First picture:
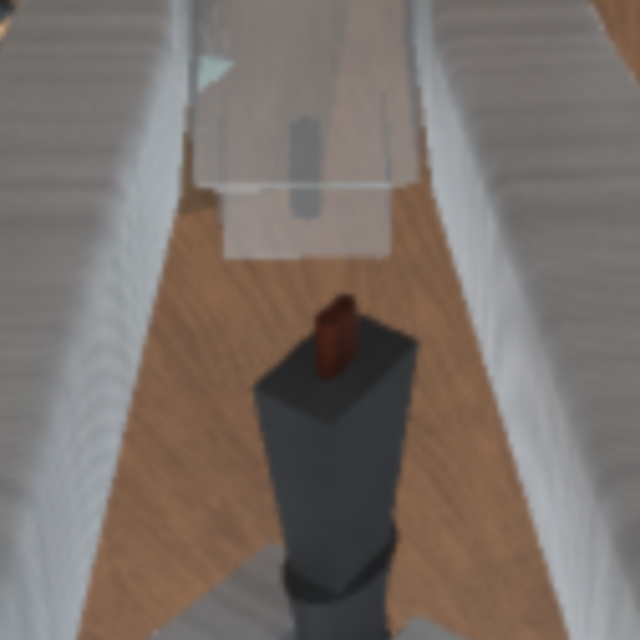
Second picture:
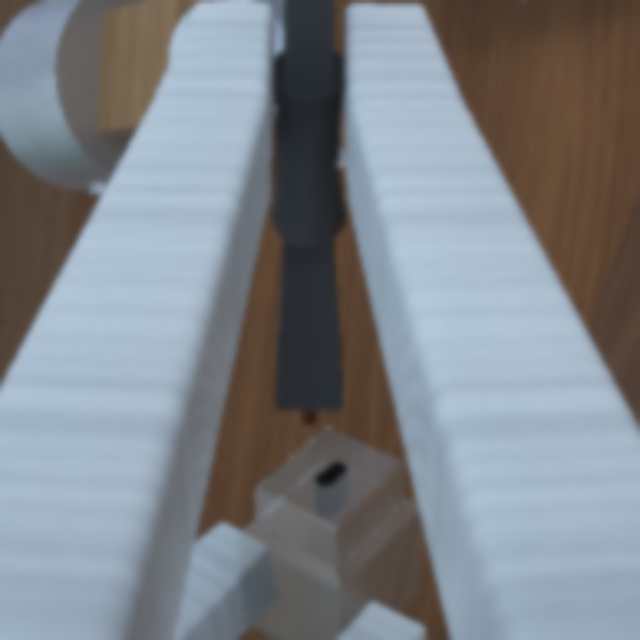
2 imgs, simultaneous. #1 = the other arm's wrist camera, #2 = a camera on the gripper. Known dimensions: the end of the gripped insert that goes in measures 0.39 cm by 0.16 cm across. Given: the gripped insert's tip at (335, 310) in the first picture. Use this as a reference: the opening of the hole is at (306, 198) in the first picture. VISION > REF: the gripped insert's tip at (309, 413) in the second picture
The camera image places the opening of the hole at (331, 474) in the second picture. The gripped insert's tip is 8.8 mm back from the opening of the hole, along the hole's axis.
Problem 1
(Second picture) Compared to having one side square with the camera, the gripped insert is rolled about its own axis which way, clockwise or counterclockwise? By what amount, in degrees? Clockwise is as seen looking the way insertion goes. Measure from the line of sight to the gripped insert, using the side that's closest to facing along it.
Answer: Unclear from this view: somewhere between 6° clockwise and 26° counterclockwise. I'd look again from closer, or from another side.
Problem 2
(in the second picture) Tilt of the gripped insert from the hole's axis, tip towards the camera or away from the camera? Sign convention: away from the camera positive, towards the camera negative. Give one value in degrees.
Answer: -1
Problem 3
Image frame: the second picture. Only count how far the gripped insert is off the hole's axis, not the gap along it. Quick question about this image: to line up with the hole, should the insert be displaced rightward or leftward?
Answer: It should be displaced rightward.
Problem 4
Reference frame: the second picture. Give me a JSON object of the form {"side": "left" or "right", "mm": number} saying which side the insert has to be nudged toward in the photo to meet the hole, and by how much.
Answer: {"side": "right", "mm": 2}
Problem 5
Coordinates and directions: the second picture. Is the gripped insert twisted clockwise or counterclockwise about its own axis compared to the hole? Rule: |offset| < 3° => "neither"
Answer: Counterclockwise
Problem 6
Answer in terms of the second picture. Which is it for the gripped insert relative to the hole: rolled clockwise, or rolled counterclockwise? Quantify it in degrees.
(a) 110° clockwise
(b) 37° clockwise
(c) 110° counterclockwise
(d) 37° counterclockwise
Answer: d
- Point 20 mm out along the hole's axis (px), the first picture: (313, 416)
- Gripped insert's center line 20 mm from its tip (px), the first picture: (339, 508)
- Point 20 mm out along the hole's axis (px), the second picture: (329, 331)
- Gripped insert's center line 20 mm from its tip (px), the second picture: (308, 258)
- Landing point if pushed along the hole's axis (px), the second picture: (311, 473)
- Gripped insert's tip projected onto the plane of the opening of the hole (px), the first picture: (333, 209)
